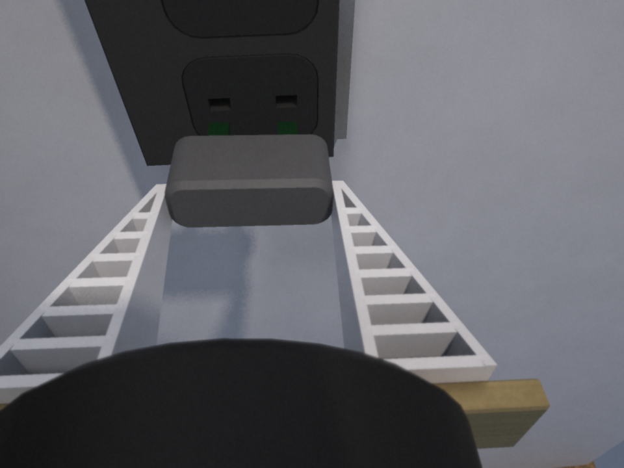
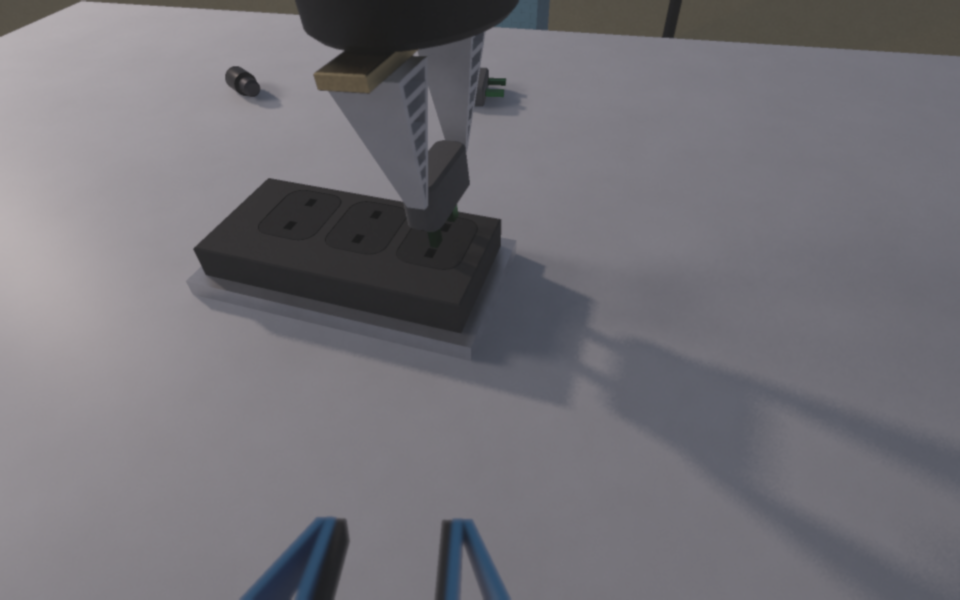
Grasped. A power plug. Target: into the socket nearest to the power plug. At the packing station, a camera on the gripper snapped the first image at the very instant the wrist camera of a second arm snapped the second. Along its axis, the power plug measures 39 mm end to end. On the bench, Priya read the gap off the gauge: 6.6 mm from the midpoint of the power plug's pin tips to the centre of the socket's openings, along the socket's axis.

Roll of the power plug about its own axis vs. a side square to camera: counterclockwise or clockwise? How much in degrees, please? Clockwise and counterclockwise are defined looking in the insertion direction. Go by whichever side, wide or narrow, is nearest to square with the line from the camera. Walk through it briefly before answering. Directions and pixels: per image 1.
Across its leading end, its midline runs from (210, 126) to (296, 125)
Square to the camera, that would run from (209, 123) to (296, 129)
So it's rolled about 5° counterclockwise
Final answer: counterclockwise, 5°
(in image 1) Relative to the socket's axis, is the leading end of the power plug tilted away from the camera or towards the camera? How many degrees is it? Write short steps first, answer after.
If it were straight, the power plug would be seen about 39° from end-on
It's seen about 34° from end-on
Its back end leans 39 - 34 = 5° towards the camera, so its leading end points away from the camera
Final answer: away, 5°
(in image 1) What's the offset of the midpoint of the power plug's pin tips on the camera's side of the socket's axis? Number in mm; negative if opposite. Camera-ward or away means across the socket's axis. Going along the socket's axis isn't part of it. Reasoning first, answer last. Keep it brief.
Image 1: leading end at (253, 126), socket at (253, 103)
Image 2: leading end at (445, 231), socket at (438, 239)
Let g be the gap along the axis, d the offset away from image 1's camera, and s the offset to the right in image 1
s ≈ 0.3 mm
In image 1 it looks 7.4 mm out along the axis: 0.59 g + 0.81 d = 7.4
In image 2 it looks 4.0 mm out along the axis: 0.78 g - 0.31 d + 0.54 s = 4.0
Solving: g = 6.6 mm, d = 4.3 mm
Final answer: -4.3
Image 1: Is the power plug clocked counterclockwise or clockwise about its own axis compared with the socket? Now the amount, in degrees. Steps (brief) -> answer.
Across its leading end, its midline runs from (210, 126) to (296, 125)
Matched to the socket, that would run from (210, 128) to (296, 124)
So it's rolled about 2° clockwise
Final answer: clockwise, 2°
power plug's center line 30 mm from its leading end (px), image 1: (251, 186)
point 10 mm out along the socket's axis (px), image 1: (252, 122)
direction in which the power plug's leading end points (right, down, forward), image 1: [-0.06, -0.73, 0.68]
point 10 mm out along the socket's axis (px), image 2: (436, 224)
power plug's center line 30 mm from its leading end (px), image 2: (436, 179)
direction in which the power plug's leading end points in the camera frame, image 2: [0.09, 0.72, 0.68]
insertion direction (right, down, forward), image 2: [0.01, 0.71, 0.70]
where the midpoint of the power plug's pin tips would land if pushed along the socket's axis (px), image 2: (445, 241)
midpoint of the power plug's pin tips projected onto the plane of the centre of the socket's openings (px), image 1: (253, 113)
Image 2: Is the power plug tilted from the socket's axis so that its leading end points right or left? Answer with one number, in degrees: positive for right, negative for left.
4
